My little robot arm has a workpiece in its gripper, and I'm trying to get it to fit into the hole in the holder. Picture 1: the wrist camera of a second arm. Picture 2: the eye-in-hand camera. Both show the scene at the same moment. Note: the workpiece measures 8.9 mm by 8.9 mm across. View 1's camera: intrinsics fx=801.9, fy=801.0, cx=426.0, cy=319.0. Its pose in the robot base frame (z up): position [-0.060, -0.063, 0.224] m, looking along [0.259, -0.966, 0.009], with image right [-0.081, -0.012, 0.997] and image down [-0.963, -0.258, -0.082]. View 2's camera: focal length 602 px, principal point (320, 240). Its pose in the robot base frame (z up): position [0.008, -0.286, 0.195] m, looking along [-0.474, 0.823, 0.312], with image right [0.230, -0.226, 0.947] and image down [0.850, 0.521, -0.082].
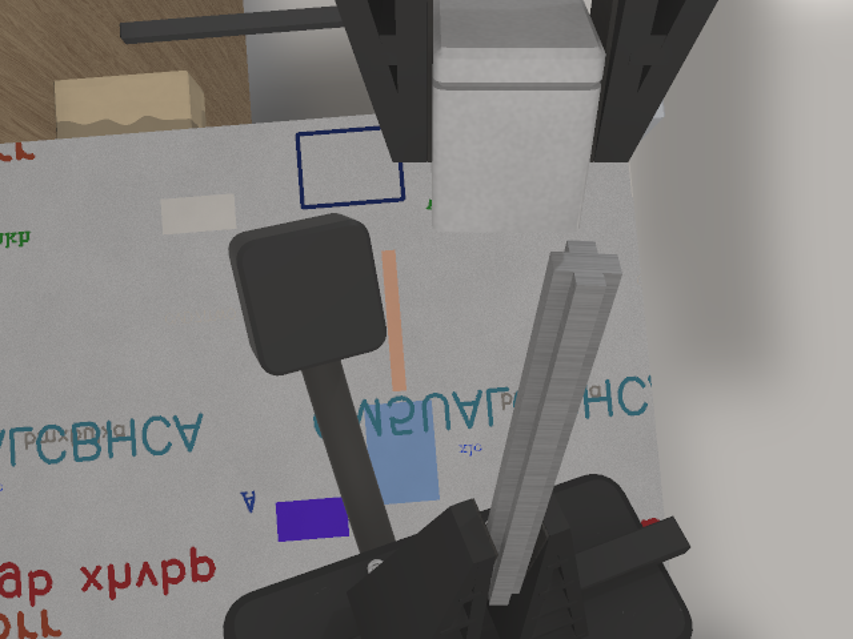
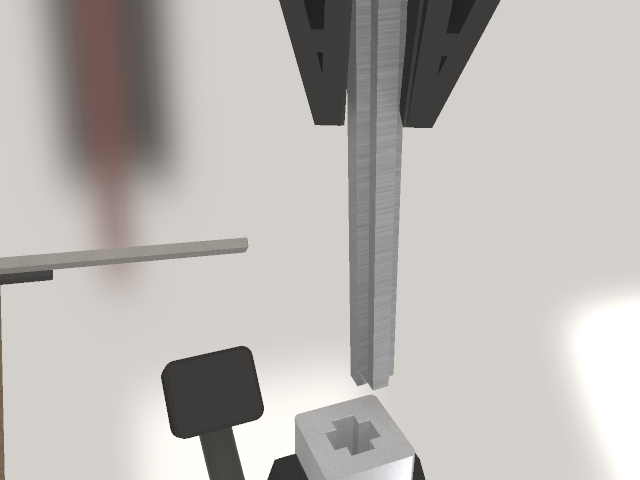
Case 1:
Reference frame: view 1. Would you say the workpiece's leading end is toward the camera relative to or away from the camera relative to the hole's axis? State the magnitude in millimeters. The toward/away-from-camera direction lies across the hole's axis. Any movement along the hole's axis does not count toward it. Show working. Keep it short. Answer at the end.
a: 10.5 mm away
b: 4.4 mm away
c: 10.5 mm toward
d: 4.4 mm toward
View 1: leading end at (586, 262), hole at (501, 192)
View 2: leading end at (372, 375), hole at (353, 433)
Let g be the gap along the axis, d the offset away from view 1's camera, and s the offset to the right in view 1
s ≈ 12.2 mm
In view 1 it looks 8.3 mm out along the axis: 0.85 g - 0.53 d + 0.03 s = 8.3
In view 2 it looks 3.7 mm across the axis (right is positive): 0.59 d + 0.81 s = 3.7
Solving: g = 2.8 mm, d = -10.5 mm
Answer: c
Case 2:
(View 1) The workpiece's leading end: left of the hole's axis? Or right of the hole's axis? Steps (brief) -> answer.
Leading end at (586, 262), hole at (501, 192)
Gap along the axis ≈ 2.9 mm
Pushed straight in, it lands at (589, 243)
Its miss has a component of 93.0 px right
Scale that way ≈ 7.63 px/mm
Offset = 93.0 / 7.63 = 12.2 mm
Answer: Right
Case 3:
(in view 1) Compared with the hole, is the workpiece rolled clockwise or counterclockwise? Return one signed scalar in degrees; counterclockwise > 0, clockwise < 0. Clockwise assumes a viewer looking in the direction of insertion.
-1
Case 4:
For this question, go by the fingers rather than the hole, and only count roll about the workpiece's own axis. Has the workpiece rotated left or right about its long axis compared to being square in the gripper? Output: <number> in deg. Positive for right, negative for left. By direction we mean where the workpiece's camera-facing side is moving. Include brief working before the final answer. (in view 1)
Across its leading end, its midline runs from (552, 260) to (620, 264)
Square in the fingers, that would run from (556, 269) to (615, 255)
So it's rolled about 21° left
Answer: -21
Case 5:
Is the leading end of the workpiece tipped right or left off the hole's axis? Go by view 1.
Right
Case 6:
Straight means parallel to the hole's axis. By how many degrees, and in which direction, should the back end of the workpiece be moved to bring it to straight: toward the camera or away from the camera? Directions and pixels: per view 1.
3°, toward the camera
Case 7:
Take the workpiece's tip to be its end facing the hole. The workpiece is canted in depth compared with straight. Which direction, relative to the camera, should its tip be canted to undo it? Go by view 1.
Away from the camera
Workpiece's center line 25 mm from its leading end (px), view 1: (551, 388)
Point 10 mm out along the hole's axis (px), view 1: (497, 250)
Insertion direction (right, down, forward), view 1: [0.00, -0.75, -0.66]
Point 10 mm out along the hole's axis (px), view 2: (354, 395)
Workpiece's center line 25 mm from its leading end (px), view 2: (373, 283)
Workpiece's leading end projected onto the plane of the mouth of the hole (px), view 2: (371, 385)
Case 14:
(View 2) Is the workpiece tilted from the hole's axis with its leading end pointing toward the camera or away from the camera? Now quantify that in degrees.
5 degrees away
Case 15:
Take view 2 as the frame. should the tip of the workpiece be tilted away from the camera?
no
